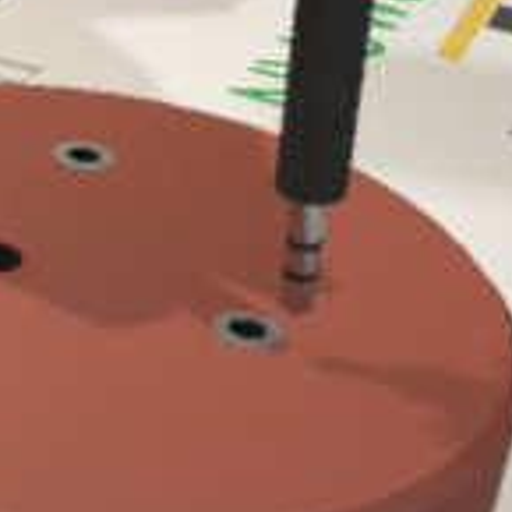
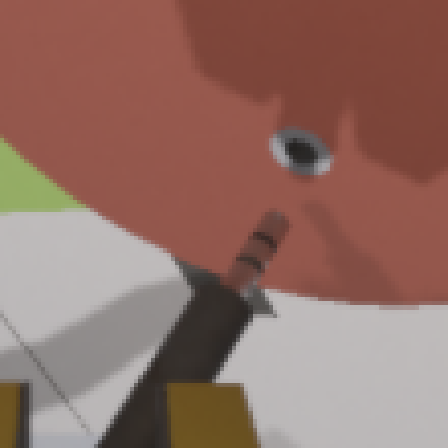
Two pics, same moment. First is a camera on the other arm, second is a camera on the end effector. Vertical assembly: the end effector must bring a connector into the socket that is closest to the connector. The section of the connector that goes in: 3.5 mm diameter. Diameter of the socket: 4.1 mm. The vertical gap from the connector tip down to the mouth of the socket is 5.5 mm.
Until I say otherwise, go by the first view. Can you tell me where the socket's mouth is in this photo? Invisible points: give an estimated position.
(247, 329)
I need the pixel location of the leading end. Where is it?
(295, 309)
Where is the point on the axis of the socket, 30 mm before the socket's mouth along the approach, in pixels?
(297, 60)
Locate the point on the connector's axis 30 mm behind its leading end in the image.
(330, 34)
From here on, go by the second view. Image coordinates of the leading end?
(278, 218)
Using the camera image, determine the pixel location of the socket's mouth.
(301, 152)
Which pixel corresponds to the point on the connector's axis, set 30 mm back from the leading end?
(156, 412)
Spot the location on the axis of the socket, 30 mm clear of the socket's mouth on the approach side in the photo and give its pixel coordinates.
(202, 352)
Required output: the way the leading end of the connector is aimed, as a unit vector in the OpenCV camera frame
[0.48, -0.72, 0.50]
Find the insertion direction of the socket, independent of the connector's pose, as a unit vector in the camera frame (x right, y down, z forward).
[0.40, -0.76, 0.52]
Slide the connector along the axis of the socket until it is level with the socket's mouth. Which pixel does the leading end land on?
(295, 184)
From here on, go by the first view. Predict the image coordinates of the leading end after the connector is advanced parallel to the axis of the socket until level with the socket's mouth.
(286, 356)
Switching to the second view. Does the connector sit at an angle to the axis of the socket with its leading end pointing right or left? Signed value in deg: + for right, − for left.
5
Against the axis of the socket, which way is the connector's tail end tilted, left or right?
Left
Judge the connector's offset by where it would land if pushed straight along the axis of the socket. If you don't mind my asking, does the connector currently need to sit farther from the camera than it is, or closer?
closer
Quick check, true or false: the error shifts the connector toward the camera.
False
